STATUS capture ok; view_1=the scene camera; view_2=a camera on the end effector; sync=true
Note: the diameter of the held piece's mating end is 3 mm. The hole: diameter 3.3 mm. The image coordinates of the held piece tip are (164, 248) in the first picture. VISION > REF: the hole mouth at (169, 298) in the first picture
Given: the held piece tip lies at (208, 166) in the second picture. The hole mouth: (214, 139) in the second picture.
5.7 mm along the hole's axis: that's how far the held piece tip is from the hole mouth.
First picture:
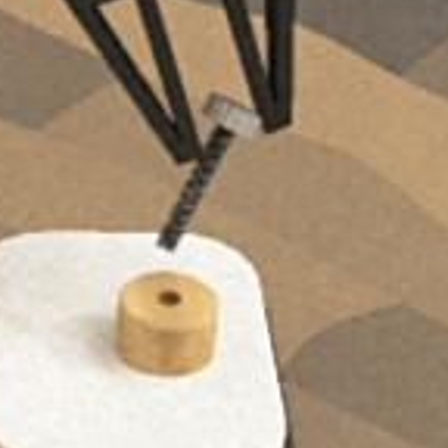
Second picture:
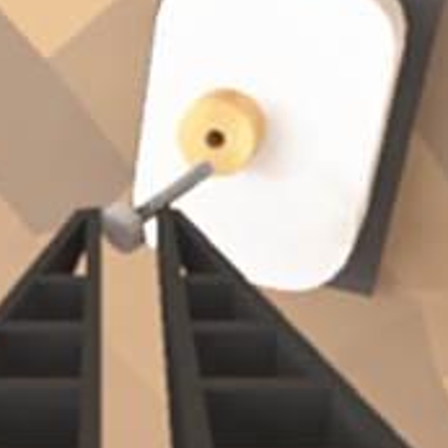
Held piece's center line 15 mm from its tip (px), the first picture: (220, 138)
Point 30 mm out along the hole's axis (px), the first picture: (189, 89)
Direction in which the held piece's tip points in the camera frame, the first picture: [-0.44, 0.85, 0.28]
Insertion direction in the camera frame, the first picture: [-0.05, 0.72, 0.69]
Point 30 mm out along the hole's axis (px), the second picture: (158, 202)
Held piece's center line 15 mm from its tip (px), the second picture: (138, 217)
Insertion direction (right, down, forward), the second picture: [0.34, -0.37, 0.86]
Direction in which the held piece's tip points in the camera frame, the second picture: [0.72, -0.53, 0.46]
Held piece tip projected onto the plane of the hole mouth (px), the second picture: (217, 155)
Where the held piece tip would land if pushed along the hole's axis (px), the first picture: (160, 286)

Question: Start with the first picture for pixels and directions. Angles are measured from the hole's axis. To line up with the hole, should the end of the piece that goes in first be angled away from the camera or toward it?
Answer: away

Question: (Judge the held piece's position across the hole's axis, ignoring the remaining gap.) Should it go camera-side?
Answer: Yes.

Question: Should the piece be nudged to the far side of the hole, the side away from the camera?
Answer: No

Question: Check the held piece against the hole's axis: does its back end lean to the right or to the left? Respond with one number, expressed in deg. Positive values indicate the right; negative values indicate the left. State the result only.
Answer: 22
